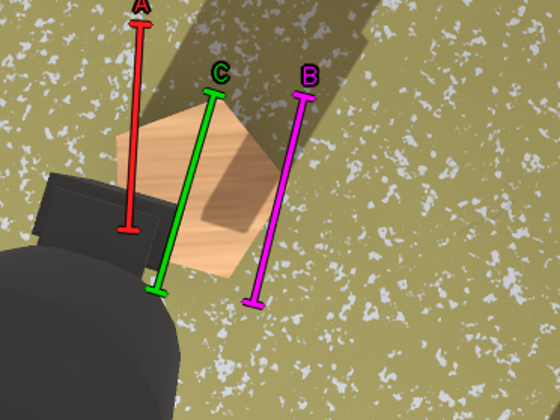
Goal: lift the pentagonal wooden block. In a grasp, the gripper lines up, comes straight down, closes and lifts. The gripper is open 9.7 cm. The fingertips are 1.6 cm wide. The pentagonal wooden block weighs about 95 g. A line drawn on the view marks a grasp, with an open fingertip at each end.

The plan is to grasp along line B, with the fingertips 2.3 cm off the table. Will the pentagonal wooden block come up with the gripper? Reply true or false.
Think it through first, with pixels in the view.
Open fingertips: (253, 303) and (304, 96)
Way in: clear.
The fingers overlap it by 1.6 cm from their tips.
They meet a corner or a slope.
That's too steep for friction to hold.
Answer: false
